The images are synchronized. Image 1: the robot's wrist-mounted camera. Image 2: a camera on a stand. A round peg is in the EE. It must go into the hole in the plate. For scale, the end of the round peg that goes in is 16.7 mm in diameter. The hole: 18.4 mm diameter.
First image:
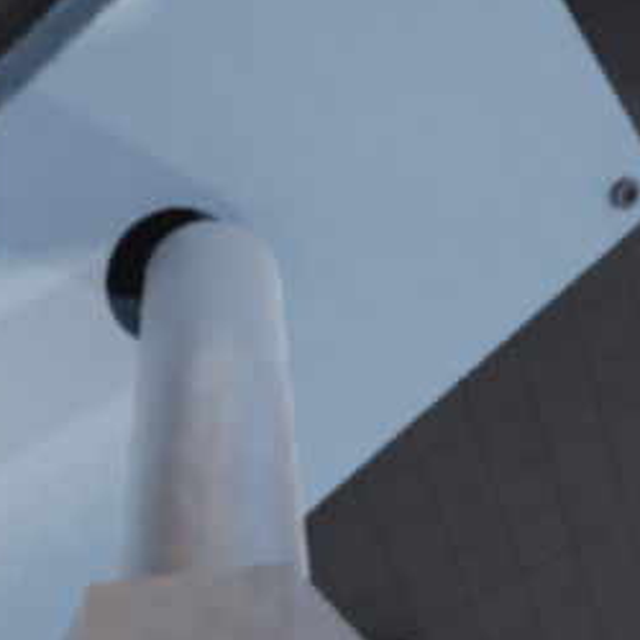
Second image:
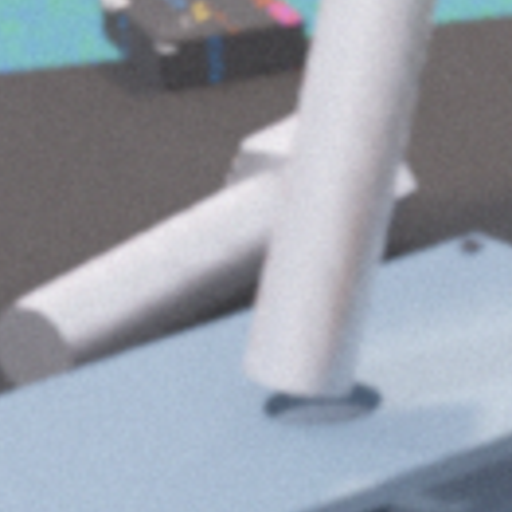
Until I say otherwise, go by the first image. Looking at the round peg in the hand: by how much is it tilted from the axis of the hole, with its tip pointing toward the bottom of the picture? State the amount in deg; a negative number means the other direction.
-9
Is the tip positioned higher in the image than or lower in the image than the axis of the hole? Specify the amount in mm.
0.2 mm higher
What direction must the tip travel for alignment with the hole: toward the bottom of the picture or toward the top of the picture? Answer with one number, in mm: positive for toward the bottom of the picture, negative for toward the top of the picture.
0.2
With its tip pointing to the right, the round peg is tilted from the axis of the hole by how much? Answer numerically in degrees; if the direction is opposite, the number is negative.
16
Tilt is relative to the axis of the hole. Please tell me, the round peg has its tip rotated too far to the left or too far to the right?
Too far to the right.
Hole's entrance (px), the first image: [176, 280]
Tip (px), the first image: [212, 285]
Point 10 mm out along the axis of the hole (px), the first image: [197, 303]
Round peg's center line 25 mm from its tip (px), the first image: [212, 385]
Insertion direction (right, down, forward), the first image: [-0.27, -0.46, 0.84]
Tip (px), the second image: [297, 380]
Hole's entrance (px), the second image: [323, 402]
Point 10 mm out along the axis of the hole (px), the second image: [318, 341]
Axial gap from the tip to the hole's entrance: 4.0 mm
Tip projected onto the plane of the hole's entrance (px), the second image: [299, 404]
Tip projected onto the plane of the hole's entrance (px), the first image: [203, 276]
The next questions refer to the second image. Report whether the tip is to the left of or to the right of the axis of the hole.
Left
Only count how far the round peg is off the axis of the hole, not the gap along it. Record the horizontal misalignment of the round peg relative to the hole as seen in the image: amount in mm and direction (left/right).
3.6 mm left
